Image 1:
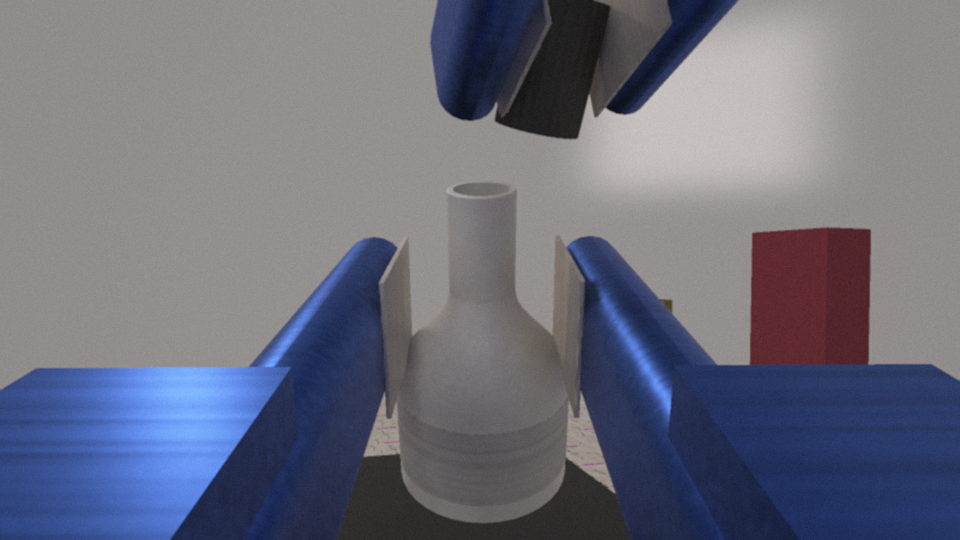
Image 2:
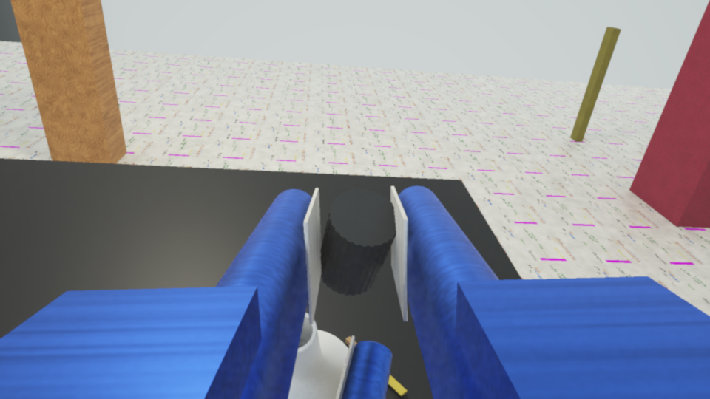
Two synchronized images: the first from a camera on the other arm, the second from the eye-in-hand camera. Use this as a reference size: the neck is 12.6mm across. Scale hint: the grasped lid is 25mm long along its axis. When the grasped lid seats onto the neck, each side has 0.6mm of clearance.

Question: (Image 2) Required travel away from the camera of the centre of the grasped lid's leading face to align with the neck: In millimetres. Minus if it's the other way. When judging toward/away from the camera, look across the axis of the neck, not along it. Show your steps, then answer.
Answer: Image 2: leading end at (348,267), neck at (294,331)
Image 1: leading end at (536,128), neck at (481,188)
Let g be the gap along the axis, d the offset away from image 2's camera, and s the offset to the right in image 2
s ≈ 17.3 mm
In image 2 it looks 12.0 mm out along the axis: 0.44 g + 0.89 d - 0.13 s = 12.0
In image 1 it looks 11.9 mm out along the axis: 0.97 g + 0.22 d + 0.09 s = 11.9
Solving: g = 7.9 mm, d = 12.1 mm
Answer: -12.1

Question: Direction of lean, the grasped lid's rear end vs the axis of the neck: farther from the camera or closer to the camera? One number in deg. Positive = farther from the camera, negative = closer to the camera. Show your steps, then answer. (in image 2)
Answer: Leading end at (348,267)
20 mm back along its center line: (361,227)
If it were straight, that would be at (345,223)
The difference has a component of 4.7 px closer to the camera
At about 3.19 px/mm, that's 4.7 / 3.19 = 1.5 mm
Its rear end leans asin(1.5 / 20) = 4° that way, so its leading end points farther from the camera
Answer: -4

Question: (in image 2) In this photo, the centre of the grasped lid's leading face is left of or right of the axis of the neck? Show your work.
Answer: Leading end at (348,267), neck at (294,331)
Gap along the axis ≈ 7.9 mm
Pushed straight on, it lands at (348,282)
Its miss has a component of 61.3 px right
Scale that way ≈ 3.53 px/mm
Offset = 61.3 / 3.53 = 17.4 mm
Answer: Right
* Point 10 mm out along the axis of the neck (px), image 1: (481,132)
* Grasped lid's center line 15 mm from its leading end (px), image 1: (553,51)
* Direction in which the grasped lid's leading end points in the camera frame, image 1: [-0.19, 0.92, 0.35]
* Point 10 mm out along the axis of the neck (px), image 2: (289,313)
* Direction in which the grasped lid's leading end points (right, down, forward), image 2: [-0.18, 0.62, 0.77]
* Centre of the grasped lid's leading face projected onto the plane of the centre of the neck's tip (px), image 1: (535,167)
